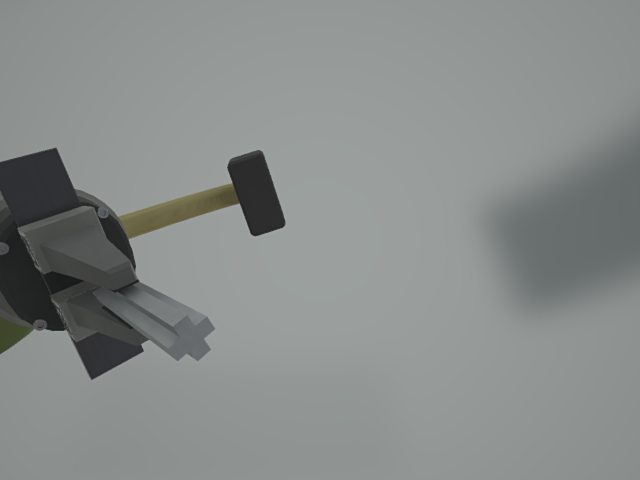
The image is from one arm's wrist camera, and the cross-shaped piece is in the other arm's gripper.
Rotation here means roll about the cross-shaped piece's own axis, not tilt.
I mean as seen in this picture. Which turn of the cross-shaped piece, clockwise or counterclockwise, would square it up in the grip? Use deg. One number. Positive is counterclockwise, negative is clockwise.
-12
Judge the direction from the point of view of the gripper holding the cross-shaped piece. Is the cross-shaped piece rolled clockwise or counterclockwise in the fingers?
clockwise
